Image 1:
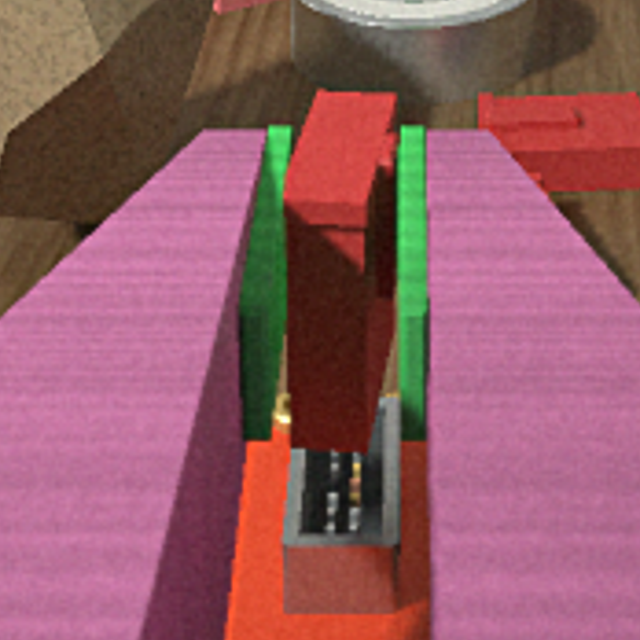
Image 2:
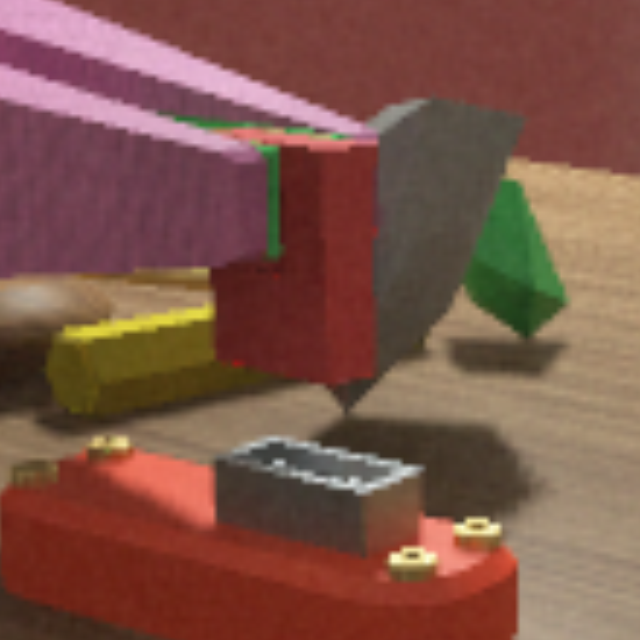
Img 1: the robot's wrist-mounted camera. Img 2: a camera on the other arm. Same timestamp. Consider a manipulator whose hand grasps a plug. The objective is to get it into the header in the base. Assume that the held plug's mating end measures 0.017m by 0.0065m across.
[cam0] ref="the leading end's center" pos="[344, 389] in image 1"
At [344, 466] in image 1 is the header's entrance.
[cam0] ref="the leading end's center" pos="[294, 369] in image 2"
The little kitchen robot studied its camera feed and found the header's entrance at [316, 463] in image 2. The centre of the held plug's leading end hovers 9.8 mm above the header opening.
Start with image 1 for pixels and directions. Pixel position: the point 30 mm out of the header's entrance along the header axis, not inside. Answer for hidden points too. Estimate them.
[340, 166]

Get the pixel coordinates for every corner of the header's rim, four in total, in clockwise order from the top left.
[310, 405], [385, 405], [382, 534], [298, 534]

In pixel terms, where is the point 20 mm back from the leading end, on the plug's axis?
[340, 185]

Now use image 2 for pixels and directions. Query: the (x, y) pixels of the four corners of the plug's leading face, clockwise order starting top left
[214, 361], [262, 351], [375, 376], [328, 387]

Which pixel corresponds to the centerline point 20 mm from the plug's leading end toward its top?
[287, 176]

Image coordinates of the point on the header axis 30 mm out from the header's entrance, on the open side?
[311, 177]

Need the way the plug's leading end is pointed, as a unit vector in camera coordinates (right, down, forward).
[-0.04, 0.96, 0.28]

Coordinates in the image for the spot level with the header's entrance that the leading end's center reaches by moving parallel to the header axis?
[296, 459]

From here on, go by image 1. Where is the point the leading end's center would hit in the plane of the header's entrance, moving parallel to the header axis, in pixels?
[346, 485]

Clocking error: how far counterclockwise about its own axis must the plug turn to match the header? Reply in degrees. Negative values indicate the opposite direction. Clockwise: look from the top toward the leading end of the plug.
7.1

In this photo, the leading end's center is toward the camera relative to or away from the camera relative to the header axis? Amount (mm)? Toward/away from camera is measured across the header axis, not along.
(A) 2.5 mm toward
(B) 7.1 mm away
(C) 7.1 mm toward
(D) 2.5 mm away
A

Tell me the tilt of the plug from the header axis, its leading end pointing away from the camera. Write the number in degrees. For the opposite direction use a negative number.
1.2

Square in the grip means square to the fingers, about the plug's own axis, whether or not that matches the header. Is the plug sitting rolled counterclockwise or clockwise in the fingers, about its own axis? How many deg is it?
Clockwise, 7.1°

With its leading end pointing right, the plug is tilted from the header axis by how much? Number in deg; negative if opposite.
0.4

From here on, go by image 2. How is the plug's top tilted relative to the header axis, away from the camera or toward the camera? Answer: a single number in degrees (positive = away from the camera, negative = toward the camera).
1.0
